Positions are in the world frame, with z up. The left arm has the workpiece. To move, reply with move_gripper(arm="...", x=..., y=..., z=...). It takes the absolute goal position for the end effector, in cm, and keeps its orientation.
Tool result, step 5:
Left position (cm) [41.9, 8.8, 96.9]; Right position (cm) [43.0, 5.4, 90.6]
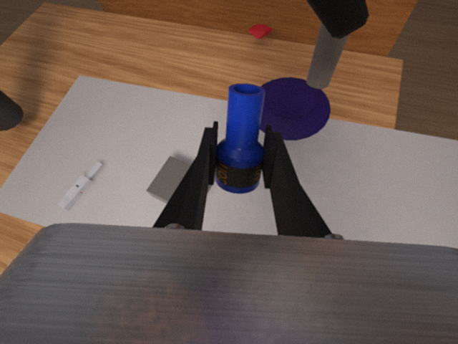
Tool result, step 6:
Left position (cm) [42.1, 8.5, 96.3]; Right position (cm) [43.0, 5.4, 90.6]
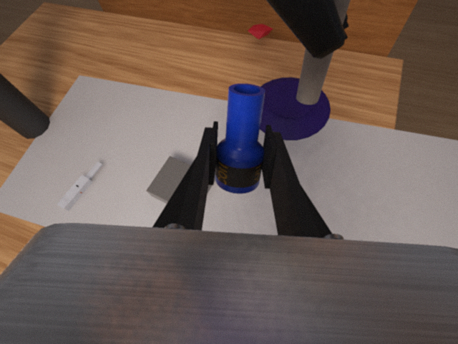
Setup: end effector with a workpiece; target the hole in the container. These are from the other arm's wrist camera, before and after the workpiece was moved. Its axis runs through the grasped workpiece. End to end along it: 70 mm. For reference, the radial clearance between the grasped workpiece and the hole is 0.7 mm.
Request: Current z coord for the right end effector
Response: 90.6 cm
